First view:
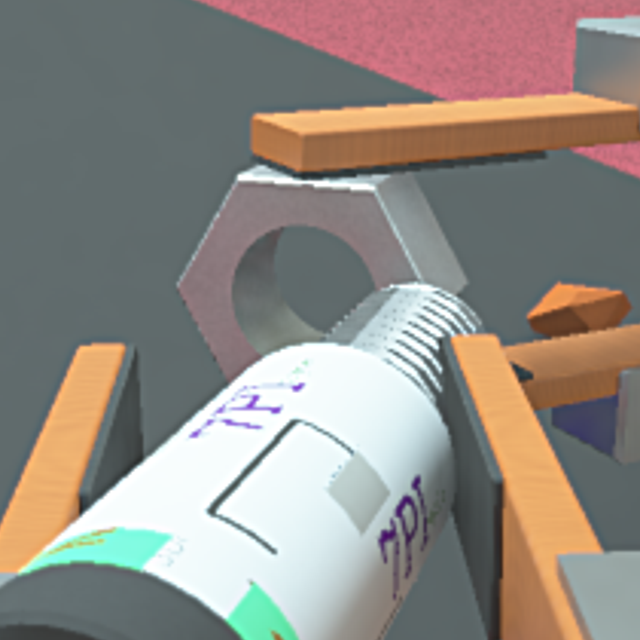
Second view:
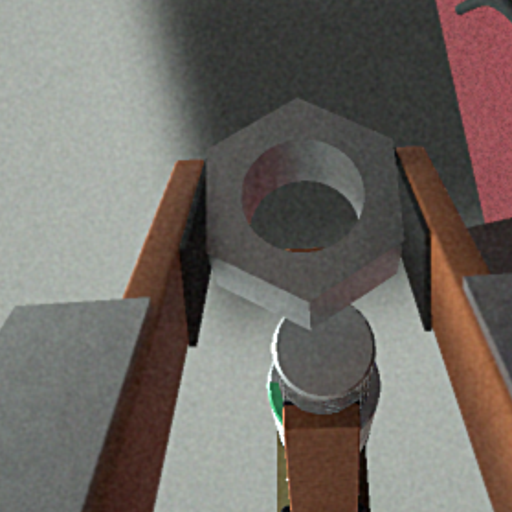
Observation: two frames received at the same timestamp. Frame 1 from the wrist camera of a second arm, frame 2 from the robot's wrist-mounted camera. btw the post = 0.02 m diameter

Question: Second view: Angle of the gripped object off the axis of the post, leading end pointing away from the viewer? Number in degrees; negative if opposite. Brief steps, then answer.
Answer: If it were straight, the gripped object would be seen about 21° from end-on
It's seen about 21° from end-on
Its rear end leans 21 - 21 = 0°
So: 0

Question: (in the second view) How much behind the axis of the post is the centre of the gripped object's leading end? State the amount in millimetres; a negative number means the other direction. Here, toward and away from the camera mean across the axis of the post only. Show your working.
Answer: The second view: leading end at [304, 231], post at [323, 345]
The first view: leading end at [304, 300], post at [417, 358]
Let g be the gap along the axis, d the offset away from the second view's camera, and s the offset to the right in the second view
s ≈ -2.8 mm
In the second view it looks 20.4 mm out along the axis: 0.24 g + 0.97 d + 0.04 s = 20.4
In the first view it looks -3.5 mm out along the axis: 0.39 g - 0.54 d - 0.74 s = -3.5
Solving: g = 11.2 mm, d = 18.4 mm
So: +18.4

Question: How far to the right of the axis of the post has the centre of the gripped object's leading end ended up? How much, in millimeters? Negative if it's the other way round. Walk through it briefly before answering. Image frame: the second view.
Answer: Leading end at [304, 231], post at [323, 345]
Gap along the axis ≈ 11.3 mm
Pushed straight on, it lands at [306, 252]
Its miss has a component of 14.7 px to the left
Scale that way ≈ 5.23 px/mm
Offset = 14.7 / 5.23 = 2.8 mm
So: -2.8
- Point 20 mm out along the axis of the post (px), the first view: [453, 313]
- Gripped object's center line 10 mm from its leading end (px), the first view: [326, 281]
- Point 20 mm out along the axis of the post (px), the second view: [323, 316]
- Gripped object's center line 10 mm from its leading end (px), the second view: [303, 210]
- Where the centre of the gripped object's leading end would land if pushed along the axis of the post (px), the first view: [275, 325]

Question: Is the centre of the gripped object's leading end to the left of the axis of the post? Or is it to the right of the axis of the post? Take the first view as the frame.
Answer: Left

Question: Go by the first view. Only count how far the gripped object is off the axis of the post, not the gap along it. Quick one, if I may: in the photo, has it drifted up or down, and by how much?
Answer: Up, 2.7 mm

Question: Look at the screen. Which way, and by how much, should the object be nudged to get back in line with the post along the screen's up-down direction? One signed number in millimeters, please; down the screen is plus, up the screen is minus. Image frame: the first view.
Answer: +2.7 mm
